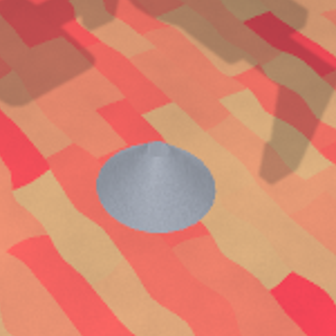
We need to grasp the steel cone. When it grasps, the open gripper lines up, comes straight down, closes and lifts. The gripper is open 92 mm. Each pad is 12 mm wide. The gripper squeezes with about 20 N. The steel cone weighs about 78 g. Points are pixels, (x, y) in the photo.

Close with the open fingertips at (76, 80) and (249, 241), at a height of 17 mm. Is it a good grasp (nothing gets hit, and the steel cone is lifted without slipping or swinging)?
No.
